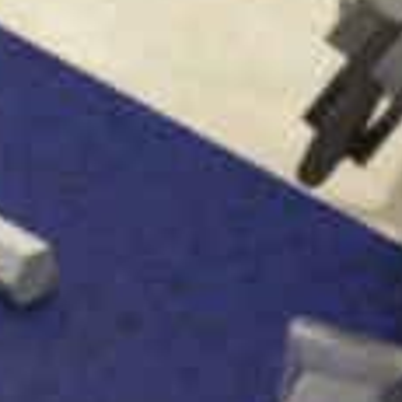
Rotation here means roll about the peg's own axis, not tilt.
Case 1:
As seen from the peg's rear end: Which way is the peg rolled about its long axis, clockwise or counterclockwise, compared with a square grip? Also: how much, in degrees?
11 degrees clockwise
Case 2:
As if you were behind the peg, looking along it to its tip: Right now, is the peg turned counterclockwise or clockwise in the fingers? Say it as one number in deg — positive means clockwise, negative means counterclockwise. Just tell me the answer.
11
